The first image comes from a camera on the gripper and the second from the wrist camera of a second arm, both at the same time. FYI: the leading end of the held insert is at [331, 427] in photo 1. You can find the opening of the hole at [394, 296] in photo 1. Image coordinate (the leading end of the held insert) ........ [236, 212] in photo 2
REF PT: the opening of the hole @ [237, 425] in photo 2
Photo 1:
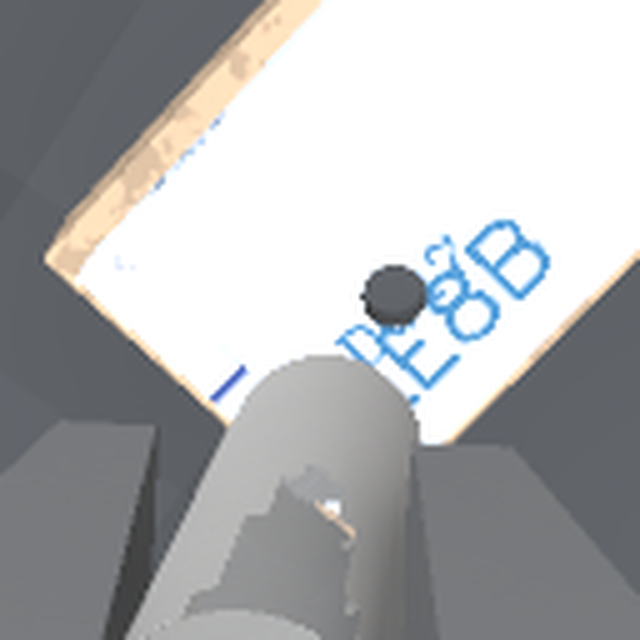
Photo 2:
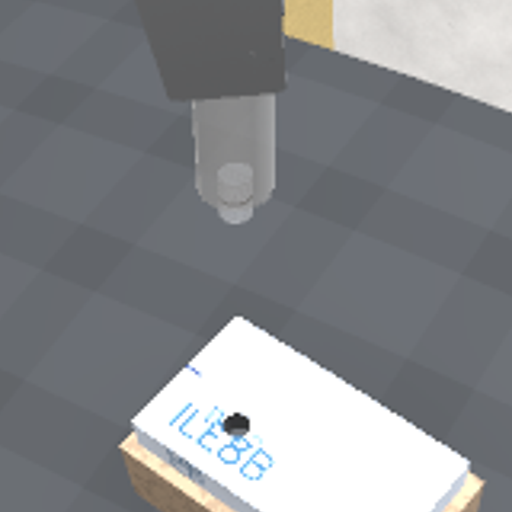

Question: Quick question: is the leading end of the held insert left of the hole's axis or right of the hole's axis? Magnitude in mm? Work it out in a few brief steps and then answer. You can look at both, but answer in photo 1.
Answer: Tip at [331, 427], hole at [394, 296]
Gap along the axis ≈ 63.5 mm
Pushed straight in, it lands at [334, 244]
Its miss has a component of 61.1 px left
Scale that way ≈ 10.21 px/mm
Offset = 61.1 / 10.21 = 6.0 mm
Answer: left, 6.0 mm
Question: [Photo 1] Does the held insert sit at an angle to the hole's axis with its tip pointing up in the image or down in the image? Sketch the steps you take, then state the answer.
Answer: Tip at [331, 427]
30 mm back along its center line: [298, 541]
If it were straight, that would be at [329, 571]
The difference has a component of 28.6 px up in the image
At about 15.94 px/mm, that's 28.6 / 15.94 = 1.8 mm
Its rear end leans asin(1.8 / 30) = 3° that way, so its tip points down in the image
Answer: down
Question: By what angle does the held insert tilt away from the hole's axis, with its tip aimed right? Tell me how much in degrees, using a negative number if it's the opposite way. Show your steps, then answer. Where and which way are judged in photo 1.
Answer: Tip at [331, 427]
30 mm back along its center line: [298, 541]
If it were straight, that would be at [329, 571]
The difference has a component of 31.6 px left
At about 16.98 px/mm, that's 31.6 / 16.98 = 1.9 mm
Its rear end leans asin(1.9 / 30) = 4° that way, so its tip points right
Answer: 4
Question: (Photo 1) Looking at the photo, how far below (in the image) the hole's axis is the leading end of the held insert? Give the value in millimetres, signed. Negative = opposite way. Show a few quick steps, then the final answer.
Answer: Tip at [331, 427], hole at [394, 296]
Gap along the axis ≈ 63.5 mm
Pushed straight in, it lands at [334, 244]
Its miss has a component of 50.9 px up in the image
Scale that way ≈ 9.99 px/mm
Offset = 50.9 / 9.99 = 5.1 mm
Answer: -5.1
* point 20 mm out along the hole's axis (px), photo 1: [399, 346]
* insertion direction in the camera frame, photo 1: [0.08, -0.32, 0.94]
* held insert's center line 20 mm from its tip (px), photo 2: [233, 128]
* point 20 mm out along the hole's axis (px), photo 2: [229, 375]
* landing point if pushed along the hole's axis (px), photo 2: [258, 401]
